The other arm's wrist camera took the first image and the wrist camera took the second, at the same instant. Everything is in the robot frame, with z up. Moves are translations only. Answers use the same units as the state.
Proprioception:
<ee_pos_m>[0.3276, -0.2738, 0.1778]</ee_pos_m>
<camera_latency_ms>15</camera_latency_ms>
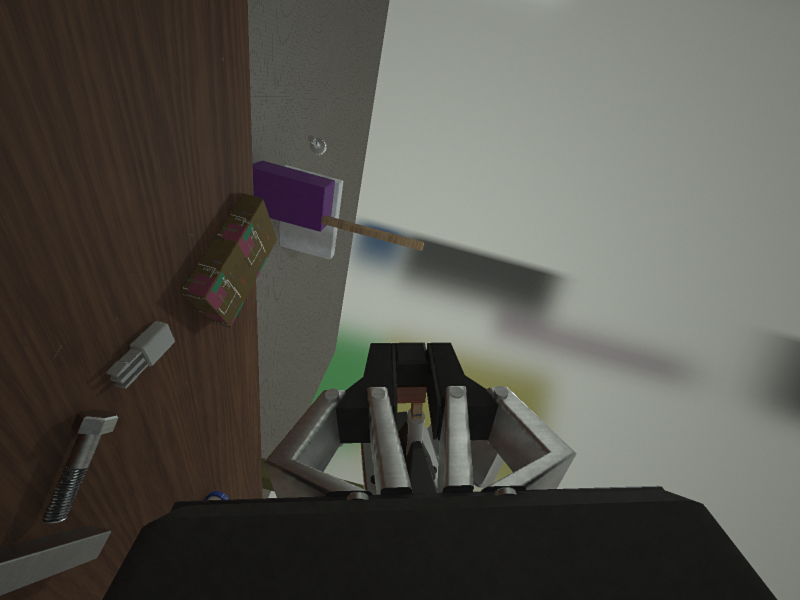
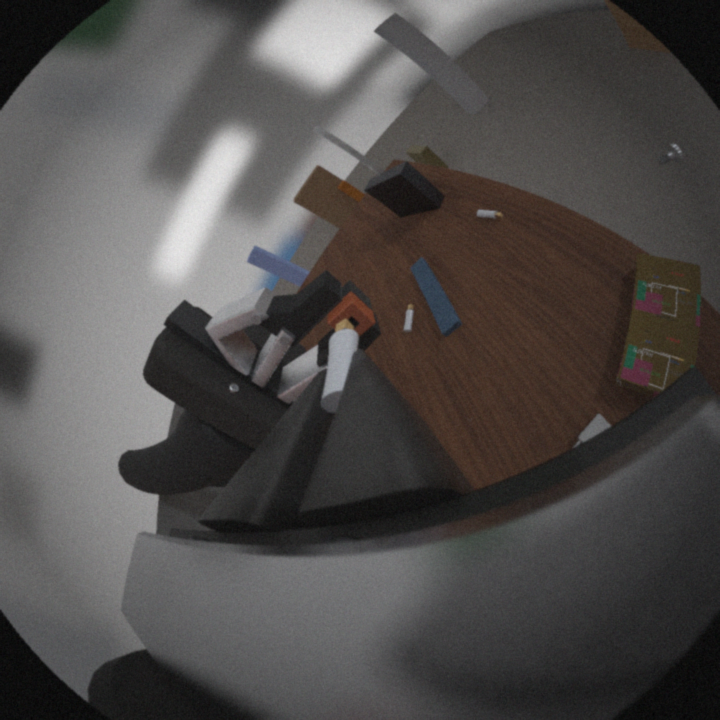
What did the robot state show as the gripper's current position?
[0.3276, -0.2738, 0.1778]
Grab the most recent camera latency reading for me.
15 ms
